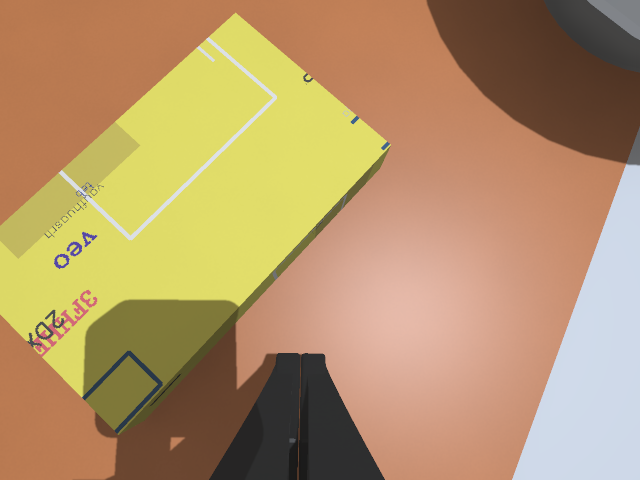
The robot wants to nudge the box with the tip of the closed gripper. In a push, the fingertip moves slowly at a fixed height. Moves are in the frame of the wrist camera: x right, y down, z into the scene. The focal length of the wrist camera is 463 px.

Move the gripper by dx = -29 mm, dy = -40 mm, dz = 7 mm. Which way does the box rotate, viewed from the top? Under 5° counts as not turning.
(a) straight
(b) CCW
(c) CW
a

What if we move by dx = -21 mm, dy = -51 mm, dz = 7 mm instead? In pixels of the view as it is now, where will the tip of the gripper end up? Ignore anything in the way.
(229, 196)

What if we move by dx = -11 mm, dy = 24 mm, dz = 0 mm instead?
(261, 458)

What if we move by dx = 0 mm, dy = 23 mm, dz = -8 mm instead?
(299, 472)
